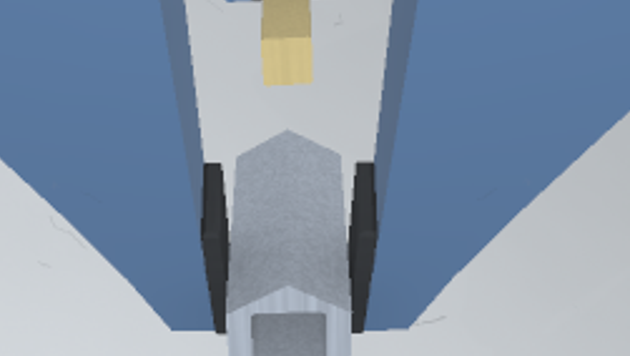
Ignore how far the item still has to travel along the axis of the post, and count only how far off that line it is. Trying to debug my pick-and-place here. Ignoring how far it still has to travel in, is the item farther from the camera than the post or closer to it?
Farther
